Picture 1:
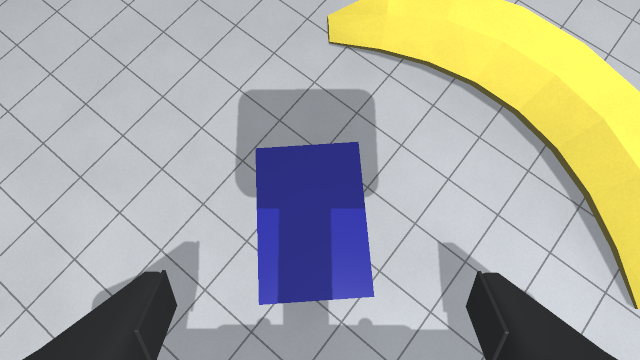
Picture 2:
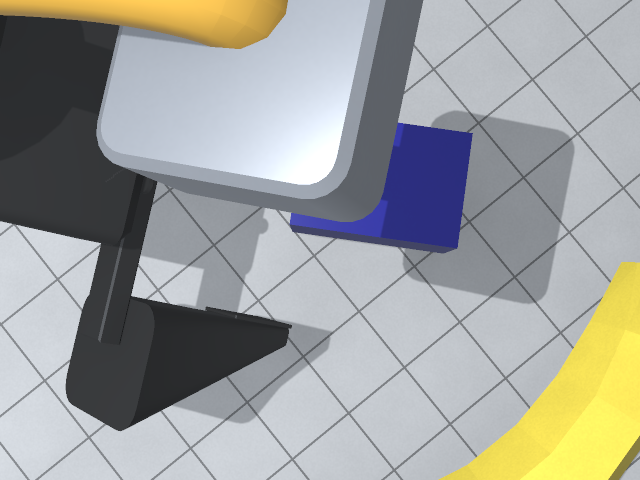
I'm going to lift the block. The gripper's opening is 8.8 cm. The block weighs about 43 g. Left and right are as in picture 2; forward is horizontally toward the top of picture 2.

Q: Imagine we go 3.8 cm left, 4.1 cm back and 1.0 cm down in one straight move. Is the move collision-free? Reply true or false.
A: true
